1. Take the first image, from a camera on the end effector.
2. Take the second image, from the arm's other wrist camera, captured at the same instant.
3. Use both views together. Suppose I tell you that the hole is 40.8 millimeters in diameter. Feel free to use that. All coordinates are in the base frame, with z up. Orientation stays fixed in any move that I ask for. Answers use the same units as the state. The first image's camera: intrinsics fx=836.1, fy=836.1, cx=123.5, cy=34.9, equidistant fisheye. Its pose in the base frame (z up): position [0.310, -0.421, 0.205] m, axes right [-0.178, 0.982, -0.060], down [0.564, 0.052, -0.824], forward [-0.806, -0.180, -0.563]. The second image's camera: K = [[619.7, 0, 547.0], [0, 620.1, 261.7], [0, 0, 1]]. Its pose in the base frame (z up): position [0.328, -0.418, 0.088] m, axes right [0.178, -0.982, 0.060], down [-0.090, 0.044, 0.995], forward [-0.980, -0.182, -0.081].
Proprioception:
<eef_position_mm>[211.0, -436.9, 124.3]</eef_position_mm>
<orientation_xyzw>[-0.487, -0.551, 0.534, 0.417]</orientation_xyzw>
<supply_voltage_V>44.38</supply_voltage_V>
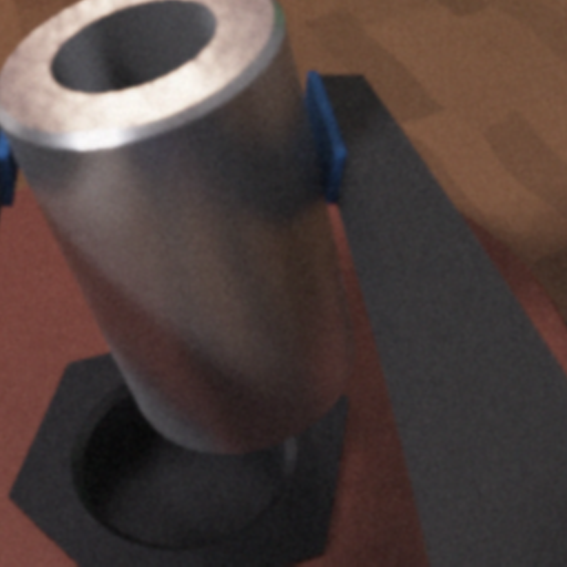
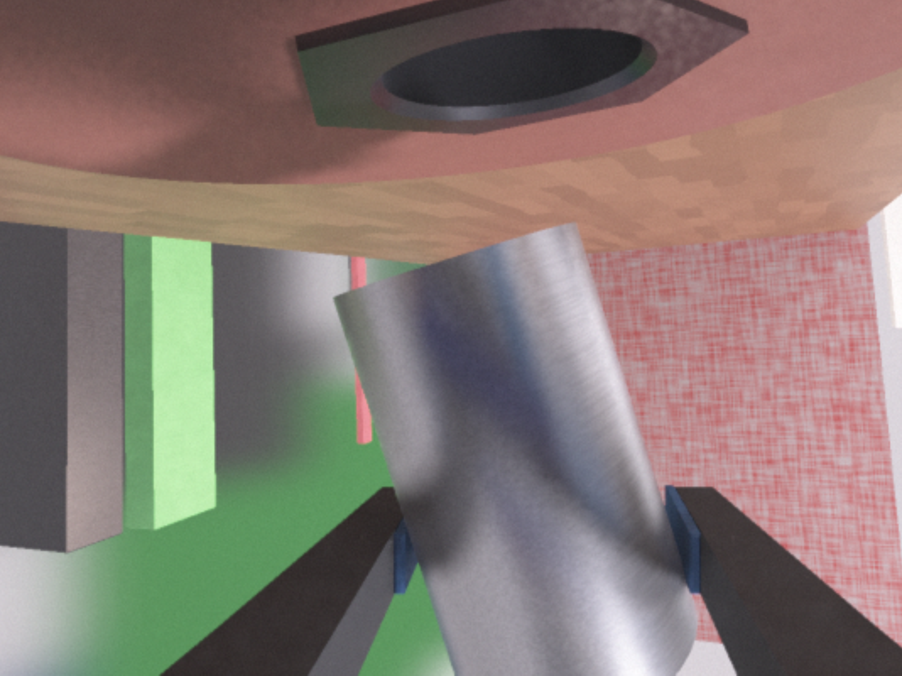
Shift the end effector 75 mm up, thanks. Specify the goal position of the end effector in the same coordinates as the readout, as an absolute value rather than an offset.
[211.0, -436.9, 199.3]
